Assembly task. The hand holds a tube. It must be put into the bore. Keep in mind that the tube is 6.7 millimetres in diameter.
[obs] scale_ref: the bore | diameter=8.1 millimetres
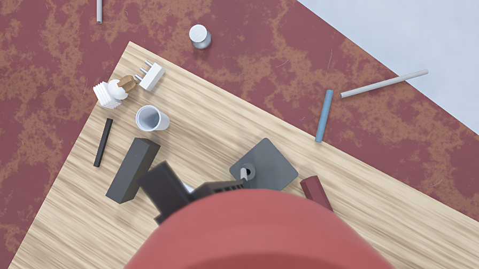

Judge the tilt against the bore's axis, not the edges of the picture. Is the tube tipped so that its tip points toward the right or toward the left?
Its tip points toward the left.
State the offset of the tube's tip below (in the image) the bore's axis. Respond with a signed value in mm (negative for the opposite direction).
-2
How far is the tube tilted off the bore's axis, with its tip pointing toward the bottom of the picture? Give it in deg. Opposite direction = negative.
-6
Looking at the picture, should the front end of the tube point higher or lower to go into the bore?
lower
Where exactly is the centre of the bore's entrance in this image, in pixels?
(247, 172)
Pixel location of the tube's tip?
(243, 170)
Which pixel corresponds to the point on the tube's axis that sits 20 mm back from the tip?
(243, 174)
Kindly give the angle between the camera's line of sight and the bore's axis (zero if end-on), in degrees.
7
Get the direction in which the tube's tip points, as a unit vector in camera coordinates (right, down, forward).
[-0.01, -0.06, 1.00]
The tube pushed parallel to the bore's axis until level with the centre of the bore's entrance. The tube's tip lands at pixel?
(243, 170)
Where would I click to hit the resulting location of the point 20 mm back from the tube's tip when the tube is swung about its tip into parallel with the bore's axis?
(241, 172)
